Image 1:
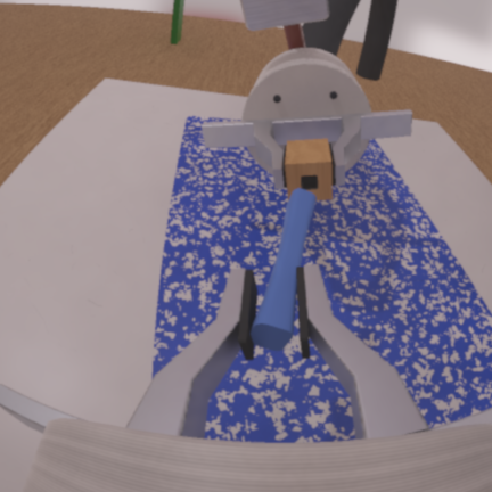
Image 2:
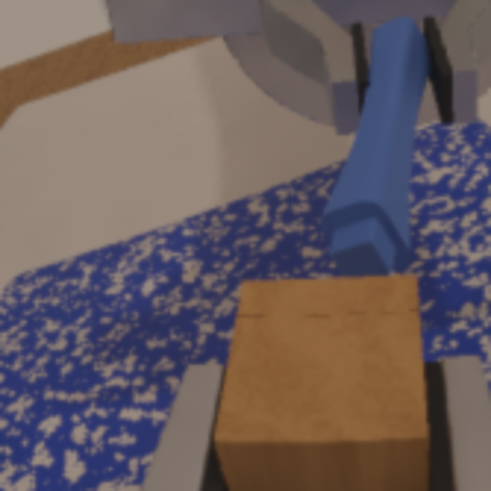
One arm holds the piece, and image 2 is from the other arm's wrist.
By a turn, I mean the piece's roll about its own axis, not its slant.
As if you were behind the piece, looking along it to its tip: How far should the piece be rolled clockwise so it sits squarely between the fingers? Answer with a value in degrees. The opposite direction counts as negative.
-23

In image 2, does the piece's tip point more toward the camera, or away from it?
Toward

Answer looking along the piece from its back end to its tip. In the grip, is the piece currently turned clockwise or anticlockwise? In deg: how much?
23 deg clockwise

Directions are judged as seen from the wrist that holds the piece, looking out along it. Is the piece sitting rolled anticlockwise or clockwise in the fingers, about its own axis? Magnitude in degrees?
23 deg clockwise
